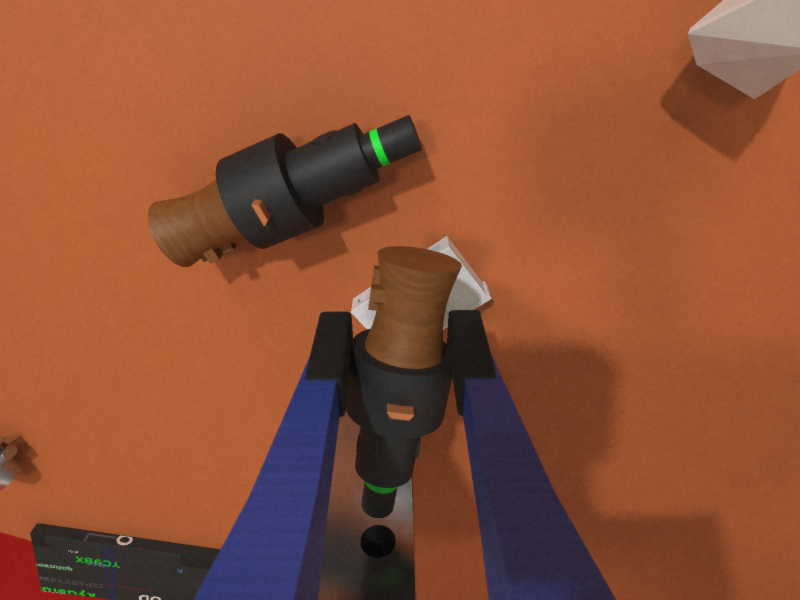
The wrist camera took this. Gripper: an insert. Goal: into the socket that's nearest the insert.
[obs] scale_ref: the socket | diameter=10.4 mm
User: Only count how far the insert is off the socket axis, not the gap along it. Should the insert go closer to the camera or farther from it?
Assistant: Closer

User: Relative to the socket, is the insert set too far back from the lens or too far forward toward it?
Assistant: Too far back from the lens, 3.7 mm.

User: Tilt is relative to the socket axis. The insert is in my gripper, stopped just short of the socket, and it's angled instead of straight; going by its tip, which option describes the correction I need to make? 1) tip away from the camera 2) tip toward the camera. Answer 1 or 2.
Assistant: 1

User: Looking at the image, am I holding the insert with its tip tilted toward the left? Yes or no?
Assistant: Yes
